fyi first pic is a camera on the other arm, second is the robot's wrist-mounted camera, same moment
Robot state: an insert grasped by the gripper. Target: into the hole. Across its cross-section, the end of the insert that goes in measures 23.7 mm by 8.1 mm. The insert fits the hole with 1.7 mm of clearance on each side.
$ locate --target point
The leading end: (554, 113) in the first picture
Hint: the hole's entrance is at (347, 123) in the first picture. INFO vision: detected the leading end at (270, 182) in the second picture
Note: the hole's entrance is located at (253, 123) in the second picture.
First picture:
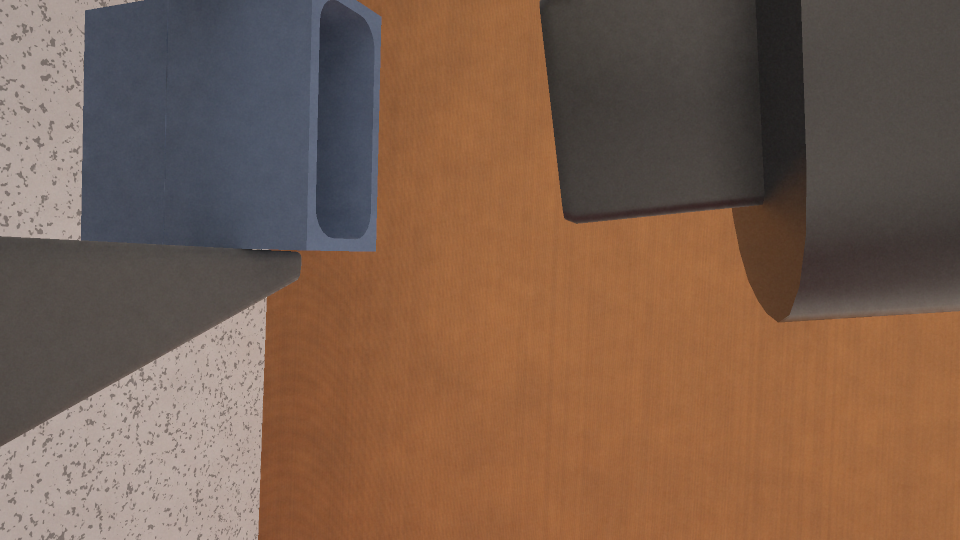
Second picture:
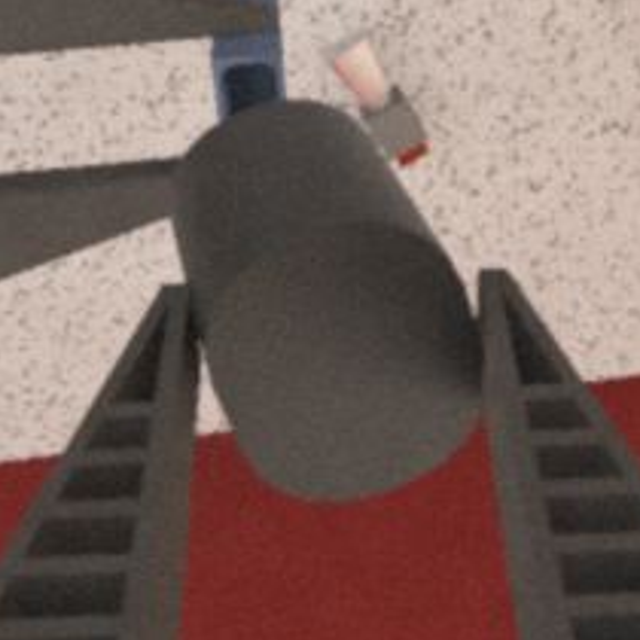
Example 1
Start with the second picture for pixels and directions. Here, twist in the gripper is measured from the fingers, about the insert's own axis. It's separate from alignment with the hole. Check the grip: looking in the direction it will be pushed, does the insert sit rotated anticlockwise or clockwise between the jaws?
It sits rotated anticlockwise between the jaws.
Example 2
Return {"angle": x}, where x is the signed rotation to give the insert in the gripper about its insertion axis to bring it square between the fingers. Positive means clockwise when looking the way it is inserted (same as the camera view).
{"angle": 15}
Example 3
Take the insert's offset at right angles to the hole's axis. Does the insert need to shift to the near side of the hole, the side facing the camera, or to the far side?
far
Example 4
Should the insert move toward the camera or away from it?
away
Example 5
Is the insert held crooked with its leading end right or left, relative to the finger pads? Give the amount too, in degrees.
12 degrees left
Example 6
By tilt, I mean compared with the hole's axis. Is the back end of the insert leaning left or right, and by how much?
Right, 9°
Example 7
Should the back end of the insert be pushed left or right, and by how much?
Left, 9°
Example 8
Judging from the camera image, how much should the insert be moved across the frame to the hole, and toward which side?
3.0 mm toward the left
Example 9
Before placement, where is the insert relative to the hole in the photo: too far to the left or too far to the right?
It's too far to the right.
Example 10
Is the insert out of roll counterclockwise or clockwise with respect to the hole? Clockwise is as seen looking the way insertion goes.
counterclockwise
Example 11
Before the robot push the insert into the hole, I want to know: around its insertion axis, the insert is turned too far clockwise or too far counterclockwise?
Too far counterclockwise
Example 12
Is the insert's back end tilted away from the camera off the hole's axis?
no
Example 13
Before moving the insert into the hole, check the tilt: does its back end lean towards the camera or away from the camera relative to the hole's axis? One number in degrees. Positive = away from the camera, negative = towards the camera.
-7
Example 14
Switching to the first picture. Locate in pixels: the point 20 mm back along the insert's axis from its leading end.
(753, 84)
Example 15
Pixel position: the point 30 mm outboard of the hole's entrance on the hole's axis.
(601, 108)
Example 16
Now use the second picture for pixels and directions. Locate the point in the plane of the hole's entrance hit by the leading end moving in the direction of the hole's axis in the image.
(267, 120)
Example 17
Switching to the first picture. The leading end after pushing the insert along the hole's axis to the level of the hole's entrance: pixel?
(361, 124)
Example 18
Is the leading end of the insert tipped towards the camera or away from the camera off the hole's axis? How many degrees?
10 degrees towards
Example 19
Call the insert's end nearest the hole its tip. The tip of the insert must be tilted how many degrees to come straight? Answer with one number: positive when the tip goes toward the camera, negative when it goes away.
-10°
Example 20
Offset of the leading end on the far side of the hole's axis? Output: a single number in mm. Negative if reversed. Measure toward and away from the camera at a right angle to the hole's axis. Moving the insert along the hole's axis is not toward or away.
+3.1
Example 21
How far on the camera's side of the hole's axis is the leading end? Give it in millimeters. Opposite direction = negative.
-3.1
